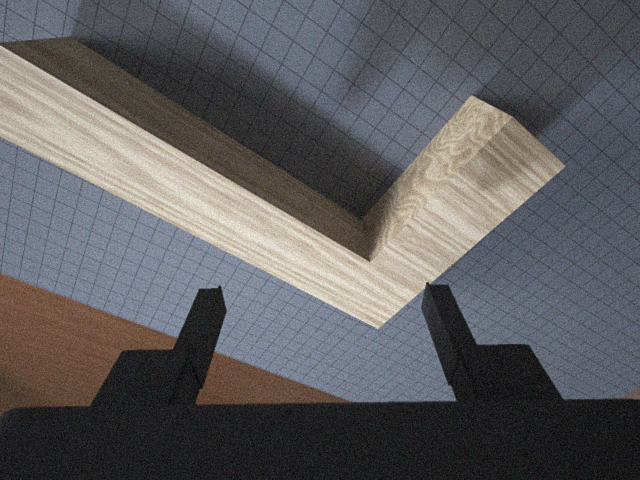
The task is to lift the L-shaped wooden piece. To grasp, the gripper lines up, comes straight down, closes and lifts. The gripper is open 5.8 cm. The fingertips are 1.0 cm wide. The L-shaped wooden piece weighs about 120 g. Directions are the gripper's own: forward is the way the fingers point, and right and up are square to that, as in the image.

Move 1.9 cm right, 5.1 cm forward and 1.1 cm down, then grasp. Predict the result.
A finger hits the L-shaped wooden piece on the way in.

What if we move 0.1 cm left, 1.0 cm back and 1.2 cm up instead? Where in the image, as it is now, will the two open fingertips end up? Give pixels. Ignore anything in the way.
[201, 291] and [437, 287]
